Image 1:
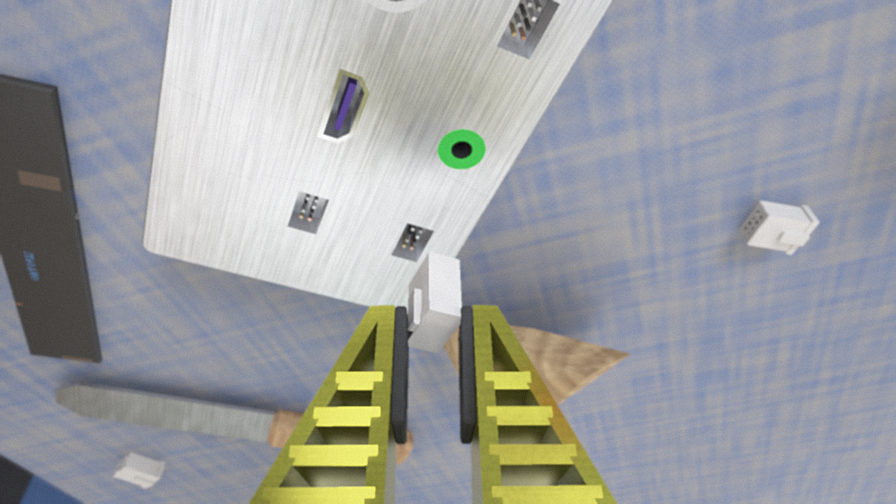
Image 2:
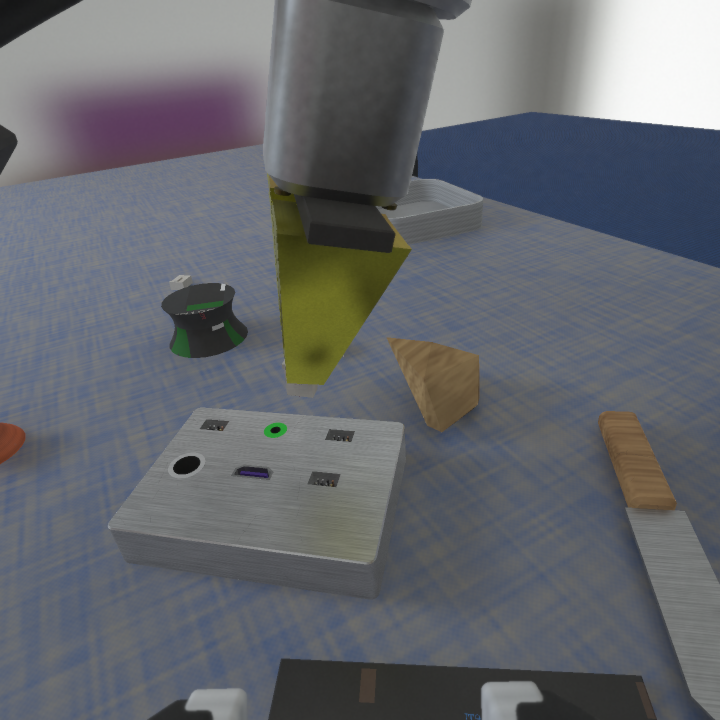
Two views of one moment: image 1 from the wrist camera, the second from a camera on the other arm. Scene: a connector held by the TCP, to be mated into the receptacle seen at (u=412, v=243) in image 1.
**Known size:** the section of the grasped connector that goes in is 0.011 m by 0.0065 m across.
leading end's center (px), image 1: (433, 271)
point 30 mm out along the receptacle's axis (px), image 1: (411, 341)
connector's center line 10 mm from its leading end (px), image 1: (433, 310)
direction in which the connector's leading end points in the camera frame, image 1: [-0.02, -0.74, 0.68]
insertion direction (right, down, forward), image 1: [-0.04, -0.69, 0.72]
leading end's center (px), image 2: (302, 392)
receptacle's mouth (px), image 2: (340, 435)
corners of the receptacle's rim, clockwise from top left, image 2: (329, 429), (355, 431), (351, 442), (325, 439)
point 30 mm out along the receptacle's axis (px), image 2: (332, 377)
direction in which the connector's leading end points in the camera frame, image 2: [0.01, 0.85, 0.53]
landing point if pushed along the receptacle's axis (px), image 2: (309, 433)
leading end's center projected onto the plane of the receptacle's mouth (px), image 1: (431, 202)

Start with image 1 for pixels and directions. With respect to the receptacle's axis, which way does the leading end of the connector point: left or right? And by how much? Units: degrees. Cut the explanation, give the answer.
1° right

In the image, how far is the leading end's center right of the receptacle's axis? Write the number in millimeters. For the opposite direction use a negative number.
5

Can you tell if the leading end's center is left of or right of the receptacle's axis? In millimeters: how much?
5 mm right

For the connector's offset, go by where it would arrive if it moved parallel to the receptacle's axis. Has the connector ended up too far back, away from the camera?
No

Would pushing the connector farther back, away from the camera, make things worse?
No

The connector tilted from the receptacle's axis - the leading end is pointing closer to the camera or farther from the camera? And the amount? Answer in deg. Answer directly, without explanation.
4° closer

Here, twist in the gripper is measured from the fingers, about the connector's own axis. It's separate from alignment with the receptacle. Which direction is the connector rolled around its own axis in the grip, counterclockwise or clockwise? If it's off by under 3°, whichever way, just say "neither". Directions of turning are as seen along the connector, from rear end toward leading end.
clockwise

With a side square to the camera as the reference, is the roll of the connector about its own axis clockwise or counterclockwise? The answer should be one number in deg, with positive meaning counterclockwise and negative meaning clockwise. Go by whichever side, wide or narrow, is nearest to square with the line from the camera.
-23
